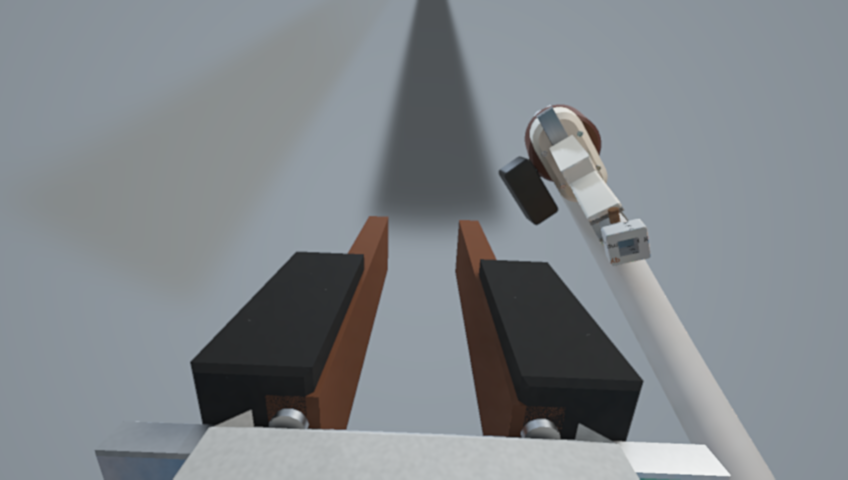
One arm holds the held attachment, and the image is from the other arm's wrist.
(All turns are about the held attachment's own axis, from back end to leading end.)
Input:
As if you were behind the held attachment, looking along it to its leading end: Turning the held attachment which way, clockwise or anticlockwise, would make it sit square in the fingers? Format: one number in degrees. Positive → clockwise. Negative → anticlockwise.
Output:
14

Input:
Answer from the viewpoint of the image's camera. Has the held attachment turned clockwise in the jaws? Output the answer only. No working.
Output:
yes

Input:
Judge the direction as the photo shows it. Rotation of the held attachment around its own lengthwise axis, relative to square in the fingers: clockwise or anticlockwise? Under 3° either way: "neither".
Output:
clockwise
